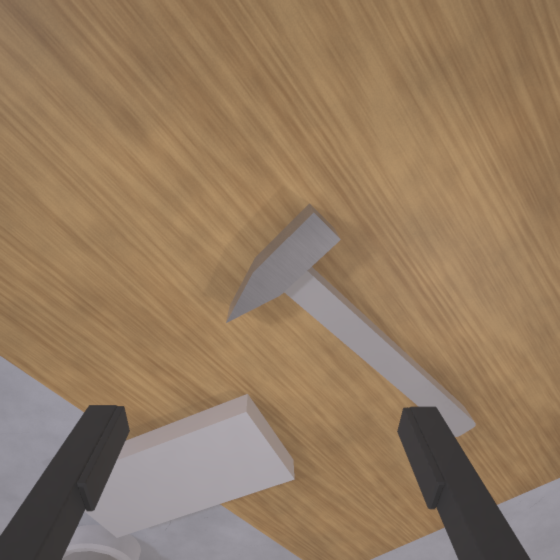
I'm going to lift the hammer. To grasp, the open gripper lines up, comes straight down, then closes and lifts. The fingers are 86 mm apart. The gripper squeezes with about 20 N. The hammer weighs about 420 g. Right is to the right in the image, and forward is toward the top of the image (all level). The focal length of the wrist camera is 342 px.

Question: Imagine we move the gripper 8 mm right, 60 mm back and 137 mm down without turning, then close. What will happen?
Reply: A finger hits the hammer on the way in.

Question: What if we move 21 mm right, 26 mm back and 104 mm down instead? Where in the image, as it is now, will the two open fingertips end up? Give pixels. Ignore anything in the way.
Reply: (232, 313) and (369, 315)

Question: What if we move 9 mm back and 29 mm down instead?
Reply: (159, 375) and (371, 377)

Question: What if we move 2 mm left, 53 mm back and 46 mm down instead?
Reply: (179, 421) and (349, 421)

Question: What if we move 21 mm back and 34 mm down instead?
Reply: (167, 389) and (366, 390)
